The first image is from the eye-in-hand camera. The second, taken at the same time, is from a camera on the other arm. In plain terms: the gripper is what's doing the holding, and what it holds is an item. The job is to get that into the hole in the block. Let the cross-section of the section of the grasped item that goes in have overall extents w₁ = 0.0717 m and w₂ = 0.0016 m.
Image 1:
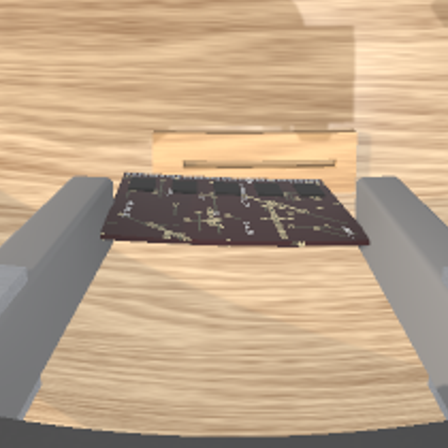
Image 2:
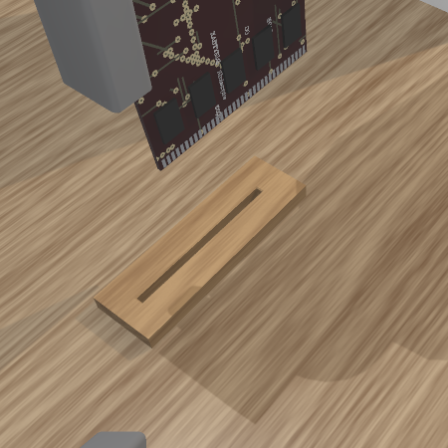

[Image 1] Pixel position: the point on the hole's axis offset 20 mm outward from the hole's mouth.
(261, 175)
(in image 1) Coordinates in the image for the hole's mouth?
(259, 164)
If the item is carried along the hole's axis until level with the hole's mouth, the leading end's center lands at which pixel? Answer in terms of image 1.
(226, 141)
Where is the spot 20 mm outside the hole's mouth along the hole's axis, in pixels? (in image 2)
(197, 210)
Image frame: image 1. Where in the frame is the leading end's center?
(223, 179)
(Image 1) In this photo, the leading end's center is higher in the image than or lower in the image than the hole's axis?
higher
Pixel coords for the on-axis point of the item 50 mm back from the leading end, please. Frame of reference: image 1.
(235, 226)
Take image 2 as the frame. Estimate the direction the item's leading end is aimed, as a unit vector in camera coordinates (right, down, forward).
[0.03, 0.54, 0.84]
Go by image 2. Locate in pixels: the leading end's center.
(237, 106)
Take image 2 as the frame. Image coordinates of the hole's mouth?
(203, 240)
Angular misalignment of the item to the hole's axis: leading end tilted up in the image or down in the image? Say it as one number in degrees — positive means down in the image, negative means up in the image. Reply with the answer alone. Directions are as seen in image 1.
0
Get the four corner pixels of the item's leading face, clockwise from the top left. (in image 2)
(161, 166), (301, 52), (304, 54), (164, 168)
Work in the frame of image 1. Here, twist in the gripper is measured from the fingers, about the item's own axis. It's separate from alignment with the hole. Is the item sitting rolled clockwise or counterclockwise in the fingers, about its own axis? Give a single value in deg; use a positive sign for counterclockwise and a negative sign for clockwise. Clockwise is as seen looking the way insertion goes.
-3
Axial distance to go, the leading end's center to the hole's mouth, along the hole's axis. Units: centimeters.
6.8 cm
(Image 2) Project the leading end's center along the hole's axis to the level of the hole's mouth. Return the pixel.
(249, 230)
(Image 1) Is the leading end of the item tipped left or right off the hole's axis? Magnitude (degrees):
left, 5 degrees
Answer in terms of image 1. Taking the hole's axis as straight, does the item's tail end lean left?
no
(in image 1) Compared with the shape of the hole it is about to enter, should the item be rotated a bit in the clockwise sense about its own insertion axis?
No
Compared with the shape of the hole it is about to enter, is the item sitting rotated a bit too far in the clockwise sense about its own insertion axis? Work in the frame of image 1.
Yes
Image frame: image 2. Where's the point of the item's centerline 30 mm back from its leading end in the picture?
(224, 34)
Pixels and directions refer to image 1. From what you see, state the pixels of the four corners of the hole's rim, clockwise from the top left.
(183, 161), (335, 160), (335, 166), (183, 167)
